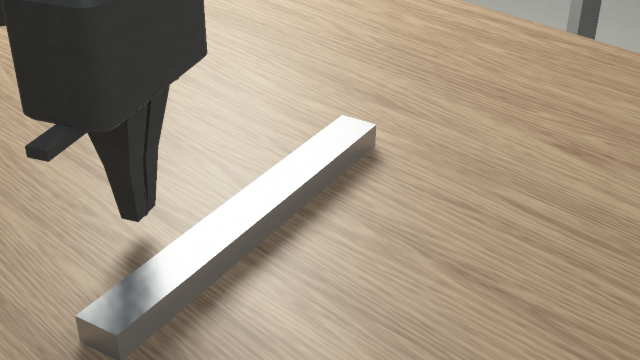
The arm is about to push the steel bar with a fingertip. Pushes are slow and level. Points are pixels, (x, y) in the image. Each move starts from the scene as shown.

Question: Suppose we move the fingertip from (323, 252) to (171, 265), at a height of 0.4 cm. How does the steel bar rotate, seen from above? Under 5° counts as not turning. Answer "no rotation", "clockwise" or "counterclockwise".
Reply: clockwise

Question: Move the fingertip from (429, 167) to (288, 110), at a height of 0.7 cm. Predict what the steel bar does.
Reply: It slides, and turns counterclockwise by about 25° (seen from above).

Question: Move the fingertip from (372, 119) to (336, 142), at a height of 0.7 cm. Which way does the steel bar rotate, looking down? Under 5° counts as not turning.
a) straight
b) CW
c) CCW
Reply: a

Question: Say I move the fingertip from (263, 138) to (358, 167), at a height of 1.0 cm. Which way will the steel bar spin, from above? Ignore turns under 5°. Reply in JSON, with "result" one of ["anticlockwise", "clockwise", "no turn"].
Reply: {"result": "clockwise"}

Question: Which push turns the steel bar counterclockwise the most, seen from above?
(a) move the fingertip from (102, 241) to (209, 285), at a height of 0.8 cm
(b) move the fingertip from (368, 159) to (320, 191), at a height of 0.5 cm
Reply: (a)
